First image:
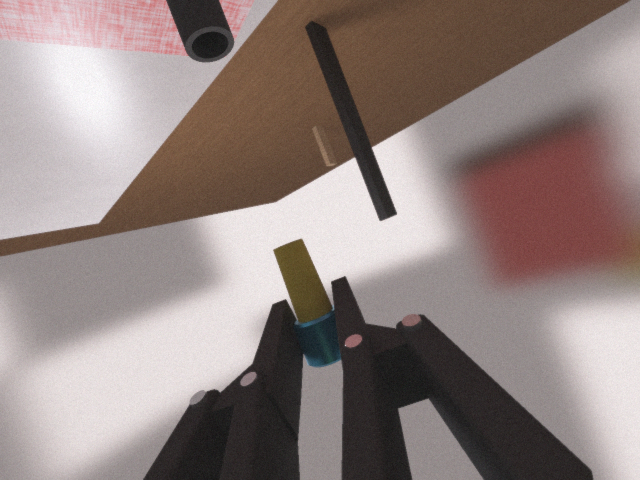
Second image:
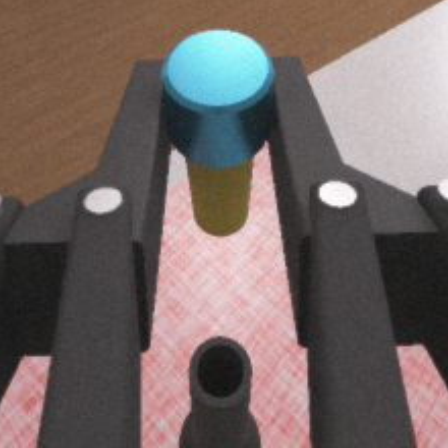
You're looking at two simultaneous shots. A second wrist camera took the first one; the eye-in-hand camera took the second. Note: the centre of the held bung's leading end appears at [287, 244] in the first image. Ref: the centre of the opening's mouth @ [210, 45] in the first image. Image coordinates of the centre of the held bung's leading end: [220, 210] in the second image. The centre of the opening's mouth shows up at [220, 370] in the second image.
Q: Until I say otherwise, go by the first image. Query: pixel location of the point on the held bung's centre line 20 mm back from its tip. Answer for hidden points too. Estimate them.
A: [307, 292]
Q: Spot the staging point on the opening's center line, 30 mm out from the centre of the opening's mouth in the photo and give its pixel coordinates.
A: [239, 119]
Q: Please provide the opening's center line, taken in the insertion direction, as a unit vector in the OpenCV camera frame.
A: [-0.36, -0.93, -0.01]
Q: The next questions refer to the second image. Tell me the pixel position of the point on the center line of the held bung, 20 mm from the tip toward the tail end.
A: [219, 154]
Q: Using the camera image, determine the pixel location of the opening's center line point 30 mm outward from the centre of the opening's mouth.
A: [220, 321]
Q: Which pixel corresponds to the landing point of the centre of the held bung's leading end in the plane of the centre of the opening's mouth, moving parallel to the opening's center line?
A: [220, 370]
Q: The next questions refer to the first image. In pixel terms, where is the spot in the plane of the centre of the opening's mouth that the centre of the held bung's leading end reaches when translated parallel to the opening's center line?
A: [210, 45]
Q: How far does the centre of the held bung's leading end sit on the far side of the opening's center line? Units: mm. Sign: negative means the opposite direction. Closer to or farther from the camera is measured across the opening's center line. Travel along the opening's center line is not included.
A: 0.0
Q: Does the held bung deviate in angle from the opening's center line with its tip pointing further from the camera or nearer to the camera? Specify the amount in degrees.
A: 2 deg further
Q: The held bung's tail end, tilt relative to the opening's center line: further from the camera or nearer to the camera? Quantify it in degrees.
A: 2 deg nearer
